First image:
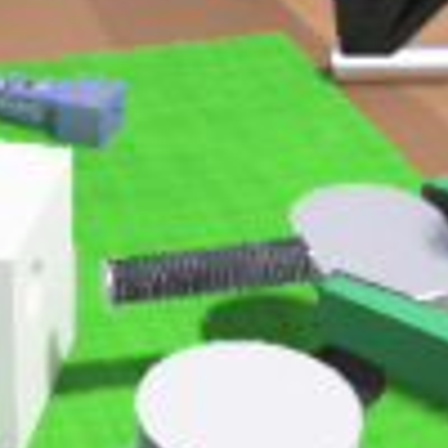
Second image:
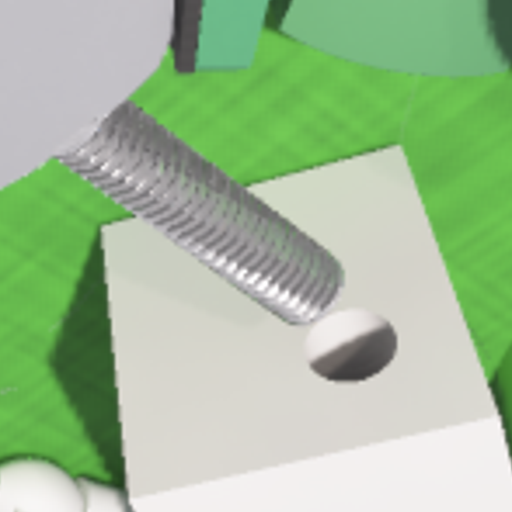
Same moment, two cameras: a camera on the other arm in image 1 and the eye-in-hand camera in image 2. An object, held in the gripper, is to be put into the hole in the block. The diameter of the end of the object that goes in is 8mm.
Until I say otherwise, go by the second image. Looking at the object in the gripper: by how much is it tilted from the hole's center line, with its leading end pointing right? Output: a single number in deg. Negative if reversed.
+26
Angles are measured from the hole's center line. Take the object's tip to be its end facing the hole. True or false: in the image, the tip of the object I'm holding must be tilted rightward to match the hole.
False
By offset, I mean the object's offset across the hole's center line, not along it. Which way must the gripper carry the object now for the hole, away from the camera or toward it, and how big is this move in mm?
Away from the camera, 1.5 mm.
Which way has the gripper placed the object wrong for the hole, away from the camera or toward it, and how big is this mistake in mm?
Toward the camera, 1.5 mm.
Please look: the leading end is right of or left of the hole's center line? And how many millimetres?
Left, 1.8 mm
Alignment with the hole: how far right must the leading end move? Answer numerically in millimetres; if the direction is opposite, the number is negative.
+1.8
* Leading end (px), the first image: [104, 283]
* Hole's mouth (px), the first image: [34, 288]
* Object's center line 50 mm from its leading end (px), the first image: [416, 244]
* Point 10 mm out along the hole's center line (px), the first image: [97, 297]
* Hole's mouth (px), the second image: [350, 345]
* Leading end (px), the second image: [312, 291]
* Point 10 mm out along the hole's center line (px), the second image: [328, 280]
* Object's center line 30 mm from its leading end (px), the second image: [91, 128]
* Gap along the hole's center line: 10.8 mm
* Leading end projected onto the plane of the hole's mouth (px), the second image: [336, 361]
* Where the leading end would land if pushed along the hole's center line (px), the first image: [37, 274]
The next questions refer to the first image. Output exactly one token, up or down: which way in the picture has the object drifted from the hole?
up
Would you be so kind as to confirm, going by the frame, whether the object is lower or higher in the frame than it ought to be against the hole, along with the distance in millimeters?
Higher, 2.3 mm
